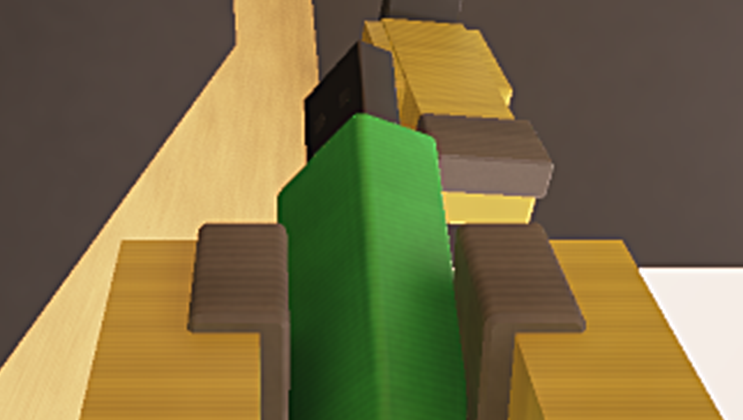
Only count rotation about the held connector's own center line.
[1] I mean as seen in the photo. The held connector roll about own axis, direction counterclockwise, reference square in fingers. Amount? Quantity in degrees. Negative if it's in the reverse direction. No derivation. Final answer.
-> -28.5
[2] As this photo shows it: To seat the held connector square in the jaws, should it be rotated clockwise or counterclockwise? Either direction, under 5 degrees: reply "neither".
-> Counterclockwise
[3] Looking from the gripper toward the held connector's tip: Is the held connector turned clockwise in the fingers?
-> Yes
